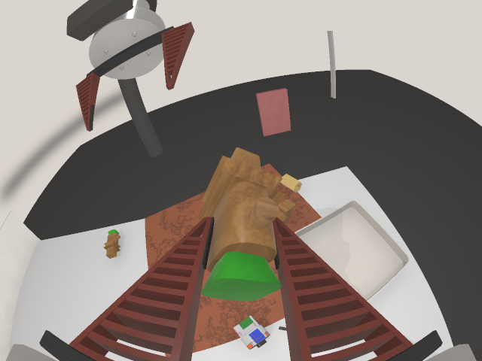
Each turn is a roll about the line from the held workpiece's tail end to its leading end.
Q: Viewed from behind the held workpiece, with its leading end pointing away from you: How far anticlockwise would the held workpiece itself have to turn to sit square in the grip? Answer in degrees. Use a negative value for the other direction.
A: 24.8
